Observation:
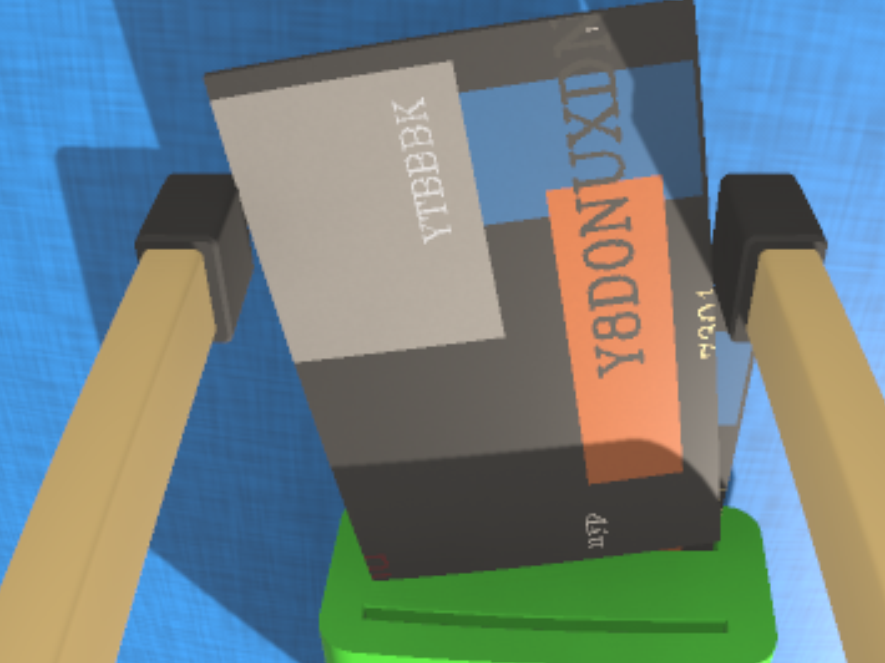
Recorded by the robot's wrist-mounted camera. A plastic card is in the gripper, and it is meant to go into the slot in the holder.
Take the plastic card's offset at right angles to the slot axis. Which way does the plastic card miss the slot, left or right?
left

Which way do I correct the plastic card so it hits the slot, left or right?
right

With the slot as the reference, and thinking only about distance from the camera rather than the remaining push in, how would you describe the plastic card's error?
Further from the camera than the target

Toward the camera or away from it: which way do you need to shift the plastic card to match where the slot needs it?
Toward

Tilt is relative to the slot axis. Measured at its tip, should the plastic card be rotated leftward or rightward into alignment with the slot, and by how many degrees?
Leftward, 9°

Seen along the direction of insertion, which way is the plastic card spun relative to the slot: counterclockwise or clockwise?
It's spun counterclockwise.

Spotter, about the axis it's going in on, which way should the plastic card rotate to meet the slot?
Clockwise
